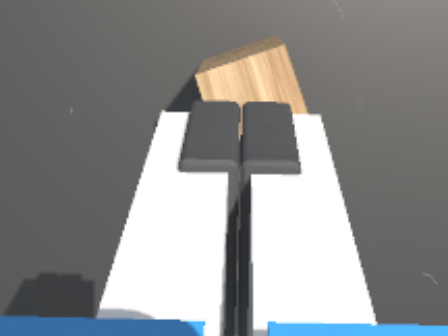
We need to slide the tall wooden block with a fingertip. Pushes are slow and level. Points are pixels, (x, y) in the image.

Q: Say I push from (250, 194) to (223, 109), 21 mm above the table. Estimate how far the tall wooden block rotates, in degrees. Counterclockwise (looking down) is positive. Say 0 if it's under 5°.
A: -36
